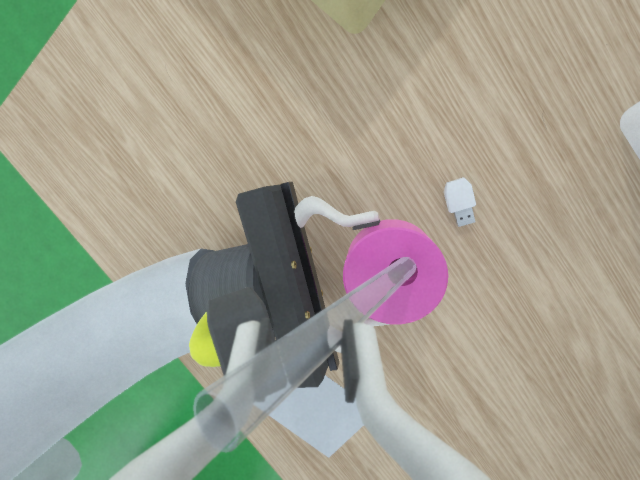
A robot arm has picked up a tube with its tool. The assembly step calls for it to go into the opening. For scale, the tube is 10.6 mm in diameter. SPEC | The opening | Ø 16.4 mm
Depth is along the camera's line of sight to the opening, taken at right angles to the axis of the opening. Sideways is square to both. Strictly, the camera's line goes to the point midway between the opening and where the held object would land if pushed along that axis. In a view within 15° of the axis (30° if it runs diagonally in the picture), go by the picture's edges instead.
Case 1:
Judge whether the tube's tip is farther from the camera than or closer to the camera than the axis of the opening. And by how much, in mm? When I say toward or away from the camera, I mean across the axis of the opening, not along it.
Closer, 3.4 mm
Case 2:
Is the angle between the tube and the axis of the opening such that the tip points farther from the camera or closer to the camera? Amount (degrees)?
Farther, 11°
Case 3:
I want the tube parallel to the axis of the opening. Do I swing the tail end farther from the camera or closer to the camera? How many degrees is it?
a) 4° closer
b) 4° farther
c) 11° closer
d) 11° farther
d
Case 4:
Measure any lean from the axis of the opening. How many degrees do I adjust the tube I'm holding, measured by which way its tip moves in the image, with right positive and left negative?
-17°
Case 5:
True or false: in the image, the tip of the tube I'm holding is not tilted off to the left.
True
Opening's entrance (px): [402, 272]
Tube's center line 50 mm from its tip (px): [376, 290]
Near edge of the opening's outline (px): [397, 258]
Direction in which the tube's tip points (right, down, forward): [0.50, -0.13, 0.86]
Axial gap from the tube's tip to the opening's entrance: 2.9 mm
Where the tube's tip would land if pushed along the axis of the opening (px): [405, 264]
